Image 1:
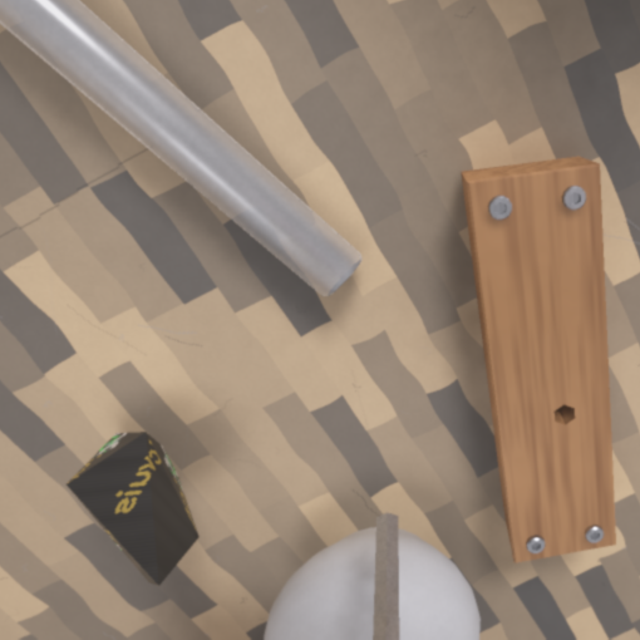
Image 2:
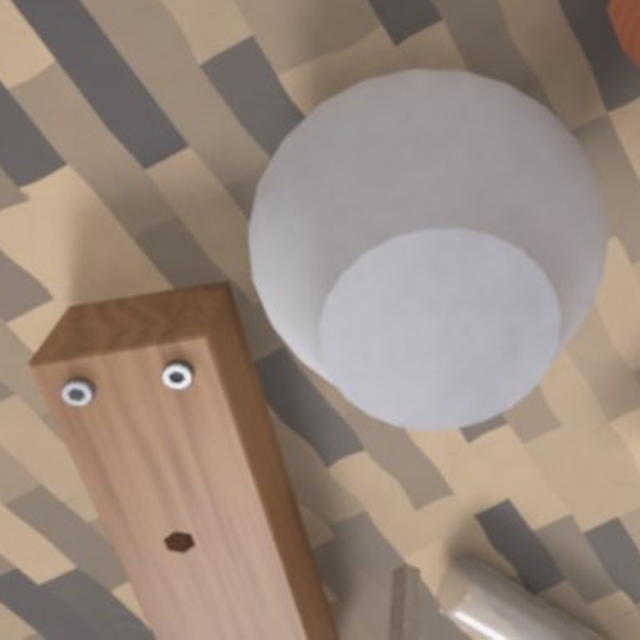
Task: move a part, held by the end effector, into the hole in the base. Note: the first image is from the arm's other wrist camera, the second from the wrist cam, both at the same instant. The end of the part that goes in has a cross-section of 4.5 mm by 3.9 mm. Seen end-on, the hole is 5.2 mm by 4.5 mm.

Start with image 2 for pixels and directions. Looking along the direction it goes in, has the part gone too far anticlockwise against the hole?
No

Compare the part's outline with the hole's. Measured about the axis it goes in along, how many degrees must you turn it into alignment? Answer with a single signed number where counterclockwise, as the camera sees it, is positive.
+9 degrees

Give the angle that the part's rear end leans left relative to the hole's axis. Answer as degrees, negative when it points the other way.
+4

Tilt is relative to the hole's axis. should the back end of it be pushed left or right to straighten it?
right

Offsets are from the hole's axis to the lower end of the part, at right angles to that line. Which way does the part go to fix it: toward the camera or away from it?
Away from the camera, 16.3 mm.

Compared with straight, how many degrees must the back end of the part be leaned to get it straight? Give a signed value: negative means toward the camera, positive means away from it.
+9°

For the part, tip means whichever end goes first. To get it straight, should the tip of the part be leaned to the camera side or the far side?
Lean it 9° to the camera side.
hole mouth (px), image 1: (564, 414)
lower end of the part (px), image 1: (387, 519)
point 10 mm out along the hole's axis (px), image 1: (576, 441)
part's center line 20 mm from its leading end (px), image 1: (386, 628)
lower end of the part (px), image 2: (406, 575)
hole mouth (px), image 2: (179, 542)
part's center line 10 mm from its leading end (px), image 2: (404, 630)
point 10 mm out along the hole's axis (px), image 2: (162, 596)
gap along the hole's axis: 18.3 mm
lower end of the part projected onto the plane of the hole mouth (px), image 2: (405, 479)
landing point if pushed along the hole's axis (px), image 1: (392, 459)
